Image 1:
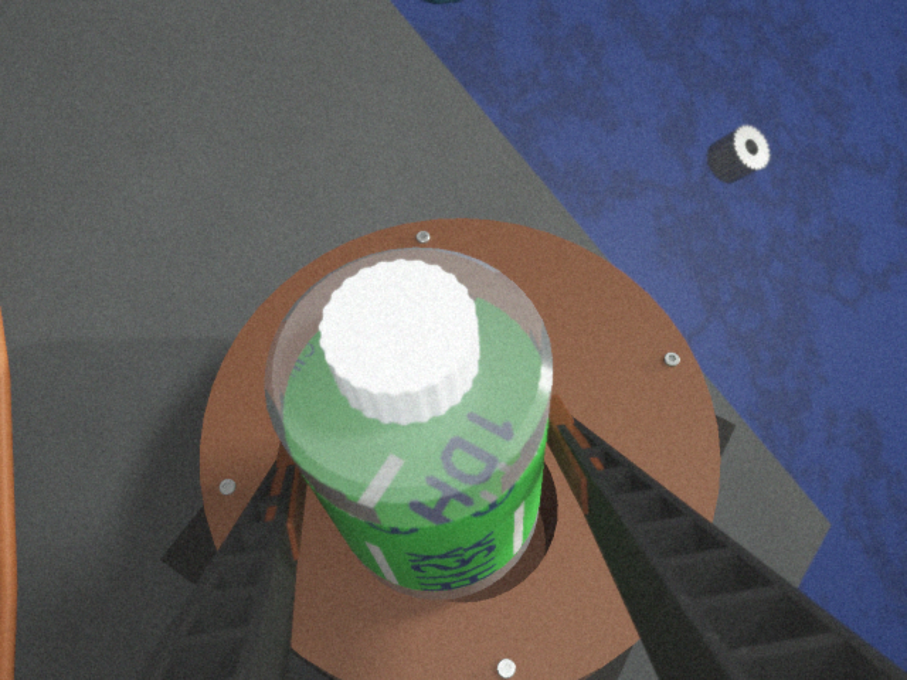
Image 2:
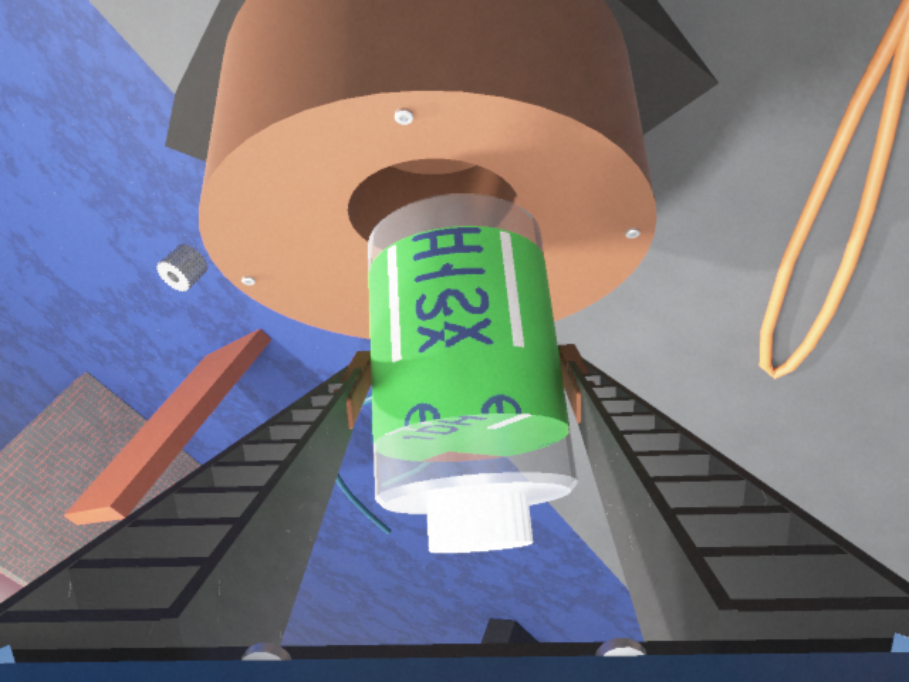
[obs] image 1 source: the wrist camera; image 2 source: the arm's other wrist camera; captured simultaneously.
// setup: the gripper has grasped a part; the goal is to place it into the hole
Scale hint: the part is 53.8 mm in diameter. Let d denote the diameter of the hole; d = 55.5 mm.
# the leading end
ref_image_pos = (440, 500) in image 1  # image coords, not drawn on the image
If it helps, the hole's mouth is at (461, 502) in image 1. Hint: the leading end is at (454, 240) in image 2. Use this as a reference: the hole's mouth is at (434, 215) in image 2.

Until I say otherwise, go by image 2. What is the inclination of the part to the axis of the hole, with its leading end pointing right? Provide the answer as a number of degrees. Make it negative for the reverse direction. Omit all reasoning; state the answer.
-3
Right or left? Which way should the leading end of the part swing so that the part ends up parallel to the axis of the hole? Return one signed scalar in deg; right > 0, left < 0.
3
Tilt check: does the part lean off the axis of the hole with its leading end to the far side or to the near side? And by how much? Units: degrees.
1 degree to the near side
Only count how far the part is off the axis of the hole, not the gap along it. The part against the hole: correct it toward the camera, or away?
away
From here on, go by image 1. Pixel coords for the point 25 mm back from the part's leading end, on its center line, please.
(432, 466)
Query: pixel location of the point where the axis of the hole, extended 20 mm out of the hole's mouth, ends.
(461, 479)
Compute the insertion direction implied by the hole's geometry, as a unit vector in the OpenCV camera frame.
[0.02, 0.49, 0.87]
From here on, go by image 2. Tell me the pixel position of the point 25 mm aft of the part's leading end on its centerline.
(460, 312)
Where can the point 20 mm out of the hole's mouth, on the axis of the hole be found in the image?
(435, 269)
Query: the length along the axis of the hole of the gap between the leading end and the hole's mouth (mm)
10.9
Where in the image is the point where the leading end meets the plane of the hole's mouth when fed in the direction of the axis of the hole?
(453, 211)
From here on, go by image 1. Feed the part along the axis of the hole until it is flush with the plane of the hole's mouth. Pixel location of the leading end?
(440, 511)
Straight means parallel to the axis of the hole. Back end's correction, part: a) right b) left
a
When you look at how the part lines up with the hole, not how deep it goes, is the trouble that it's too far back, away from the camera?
No
